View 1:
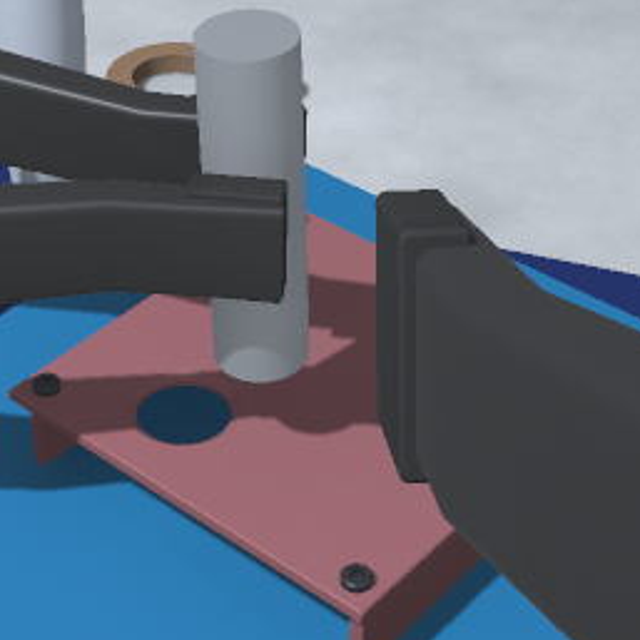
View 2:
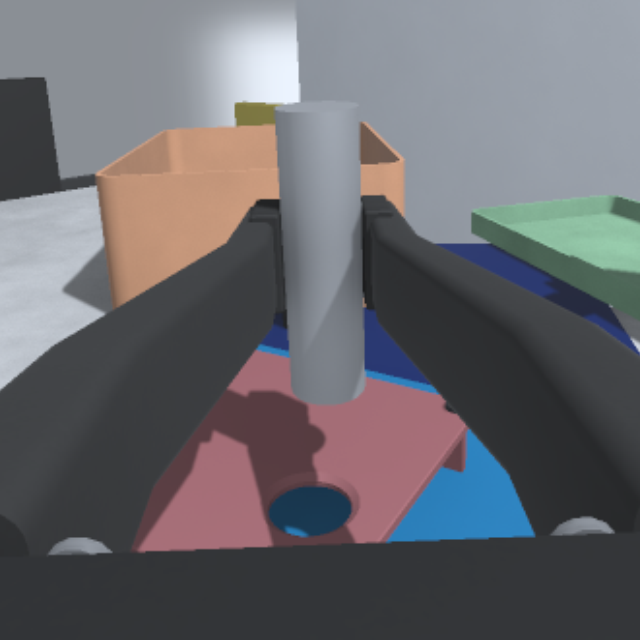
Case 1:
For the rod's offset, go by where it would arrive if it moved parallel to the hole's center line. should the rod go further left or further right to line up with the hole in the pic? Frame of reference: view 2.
further left
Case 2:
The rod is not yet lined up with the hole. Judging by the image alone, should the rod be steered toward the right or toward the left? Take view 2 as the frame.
Toward the left
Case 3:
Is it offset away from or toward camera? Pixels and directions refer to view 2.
Away
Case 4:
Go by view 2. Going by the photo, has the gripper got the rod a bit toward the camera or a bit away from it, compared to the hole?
A bit away from the camera, 16.3 mm.
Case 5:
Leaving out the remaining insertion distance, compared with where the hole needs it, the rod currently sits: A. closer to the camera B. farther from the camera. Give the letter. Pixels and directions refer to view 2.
B
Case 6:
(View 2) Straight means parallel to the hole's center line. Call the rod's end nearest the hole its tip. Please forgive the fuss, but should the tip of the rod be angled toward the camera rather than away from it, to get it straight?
Yes
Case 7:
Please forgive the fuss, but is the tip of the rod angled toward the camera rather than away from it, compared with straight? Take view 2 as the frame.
No
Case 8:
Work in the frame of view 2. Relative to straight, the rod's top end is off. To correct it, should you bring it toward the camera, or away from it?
away
